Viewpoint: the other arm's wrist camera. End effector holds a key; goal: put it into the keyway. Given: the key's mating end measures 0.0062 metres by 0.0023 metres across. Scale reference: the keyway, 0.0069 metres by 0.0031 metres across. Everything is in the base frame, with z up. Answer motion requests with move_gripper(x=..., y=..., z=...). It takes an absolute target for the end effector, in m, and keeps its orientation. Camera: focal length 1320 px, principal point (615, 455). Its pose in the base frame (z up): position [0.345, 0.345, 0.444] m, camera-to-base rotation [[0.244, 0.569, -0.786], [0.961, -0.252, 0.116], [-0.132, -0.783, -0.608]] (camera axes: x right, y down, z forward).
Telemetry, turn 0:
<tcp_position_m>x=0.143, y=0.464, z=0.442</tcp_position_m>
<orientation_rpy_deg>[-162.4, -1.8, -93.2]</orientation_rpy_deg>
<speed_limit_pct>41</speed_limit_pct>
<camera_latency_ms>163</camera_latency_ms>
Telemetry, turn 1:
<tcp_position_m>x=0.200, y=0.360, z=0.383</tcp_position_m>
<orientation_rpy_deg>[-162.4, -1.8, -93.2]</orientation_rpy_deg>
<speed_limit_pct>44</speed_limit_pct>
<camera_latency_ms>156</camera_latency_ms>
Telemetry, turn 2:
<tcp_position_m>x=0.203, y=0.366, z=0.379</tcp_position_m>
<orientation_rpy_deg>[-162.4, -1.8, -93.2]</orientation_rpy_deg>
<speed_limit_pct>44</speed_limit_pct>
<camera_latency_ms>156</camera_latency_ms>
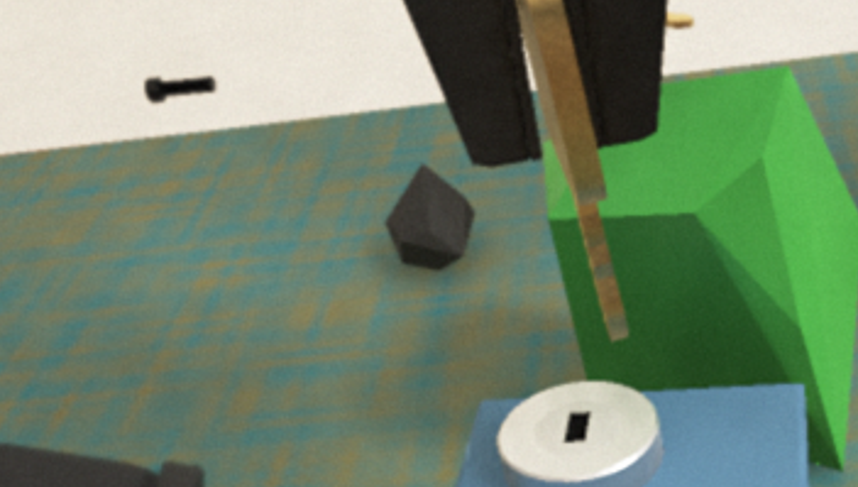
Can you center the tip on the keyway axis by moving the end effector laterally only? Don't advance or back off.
move_gripper(x=0.199, y=0.359, z=0.379)
